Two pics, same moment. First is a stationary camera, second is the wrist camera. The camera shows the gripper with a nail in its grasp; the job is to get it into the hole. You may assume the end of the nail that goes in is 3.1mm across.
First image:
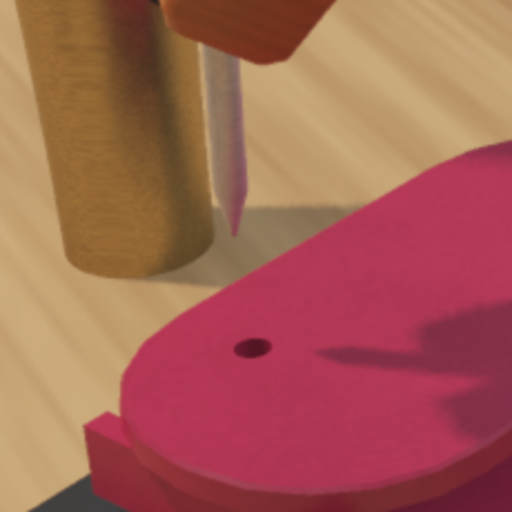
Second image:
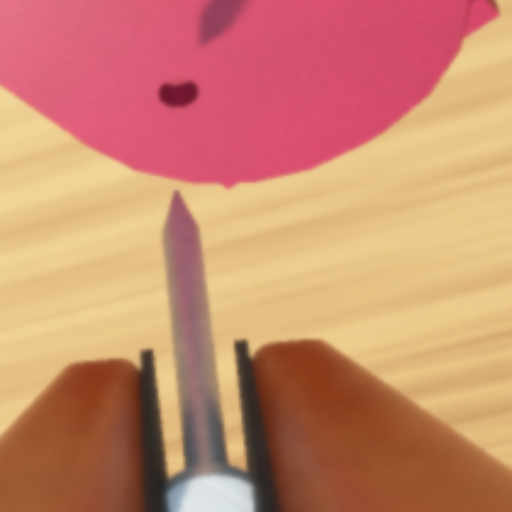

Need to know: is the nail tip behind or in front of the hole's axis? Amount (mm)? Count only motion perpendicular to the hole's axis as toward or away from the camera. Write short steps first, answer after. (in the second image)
The second image: tip at (176, 192), hole at (178, 93)
The first image: tip at (234, 235), hole at (252, 348)
Let g be the gap along the axis, d the offset away from the second image's camera, and s the offset to the right in the second image
s ≈ -1.0 mm
In the second image it looks 8.0 mm out along the axis: 0.7 g + 0.72 d = 8.0
In the first image it looks -0.5 mm across the axis (right is positive): -1.0 d + 0.08 s = -0.5
Solving: g = 11.0 mm, d = 0.4 mm
So: Behind, 0.4 mm
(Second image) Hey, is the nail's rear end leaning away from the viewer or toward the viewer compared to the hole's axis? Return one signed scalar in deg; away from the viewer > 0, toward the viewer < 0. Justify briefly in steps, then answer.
If it were straight, the nail would be seen about 48° from end-on
It's seen about 45° from end-on
Its rear end leans 48 - 45 = 3° toward the viewer, so its tip points away from the viewer
So: -3
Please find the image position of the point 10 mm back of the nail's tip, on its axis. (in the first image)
(226, 134)
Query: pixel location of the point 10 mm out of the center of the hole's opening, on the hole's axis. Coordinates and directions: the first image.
(241, 251)
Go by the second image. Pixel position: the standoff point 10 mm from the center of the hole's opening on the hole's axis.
(187, 177)
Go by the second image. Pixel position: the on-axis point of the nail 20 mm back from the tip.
(197, 386)
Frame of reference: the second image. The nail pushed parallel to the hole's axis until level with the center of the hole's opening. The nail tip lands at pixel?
(167, 97)
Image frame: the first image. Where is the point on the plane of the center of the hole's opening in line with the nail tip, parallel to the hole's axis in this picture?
(247, 343)
